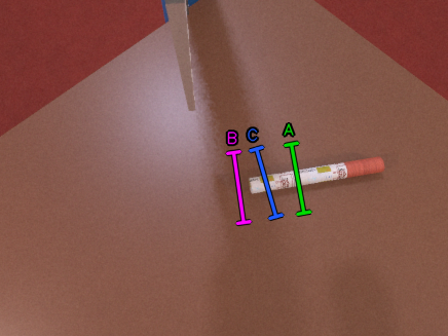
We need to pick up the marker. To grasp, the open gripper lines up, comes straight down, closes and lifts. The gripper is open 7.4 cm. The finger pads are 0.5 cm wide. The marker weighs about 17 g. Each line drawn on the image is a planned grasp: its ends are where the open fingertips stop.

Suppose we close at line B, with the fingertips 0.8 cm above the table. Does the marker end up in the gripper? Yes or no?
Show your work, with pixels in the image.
Open fingertips: (233, 152) and (243, 222)
Way in: clear.
Between the pads: nothing. They close 1.0 cm to the side of it.
Answer: No
